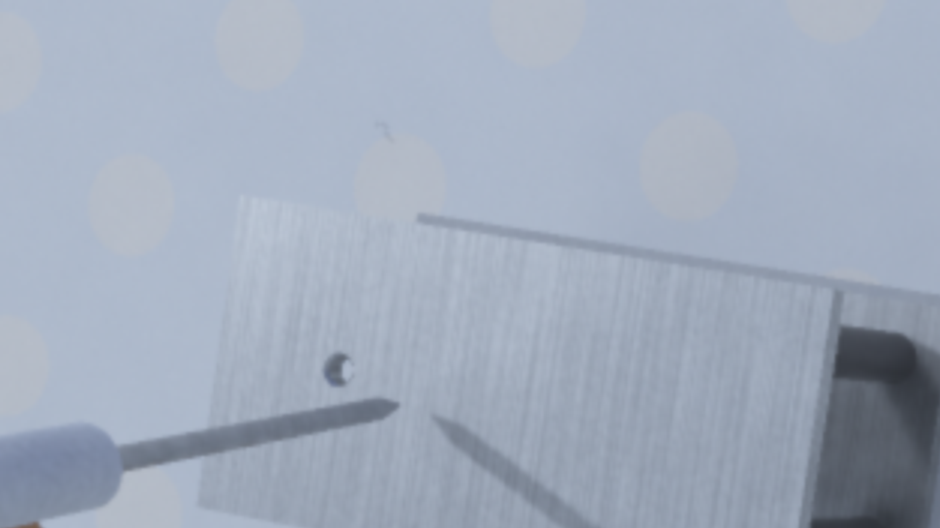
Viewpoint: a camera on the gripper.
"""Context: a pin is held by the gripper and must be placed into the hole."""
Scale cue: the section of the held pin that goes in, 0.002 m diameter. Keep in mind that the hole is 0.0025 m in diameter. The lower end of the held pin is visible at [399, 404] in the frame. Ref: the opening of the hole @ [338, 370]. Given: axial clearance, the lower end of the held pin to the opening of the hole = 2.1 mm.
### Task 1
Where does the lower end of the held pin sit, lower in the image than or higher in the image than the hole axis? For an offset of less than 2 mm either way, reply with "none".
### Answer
Lower
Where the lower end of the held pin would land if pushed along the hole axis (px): [414, 405]
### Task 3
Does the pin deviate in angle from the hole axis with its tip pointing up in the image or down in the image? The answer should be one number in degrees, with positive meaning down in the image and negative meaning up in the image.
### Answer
-8
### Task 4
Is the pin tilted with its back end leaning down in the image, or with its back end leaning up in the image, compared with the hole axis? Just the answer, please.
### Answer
Down
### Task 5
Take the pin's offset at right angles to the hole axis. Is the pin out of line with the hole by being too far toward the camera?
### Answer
Yes
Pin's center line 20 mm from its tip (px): [253, 433]
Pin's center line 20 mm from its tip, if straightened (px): [249, 397]
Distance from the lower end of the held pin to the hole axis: 0.9 cm
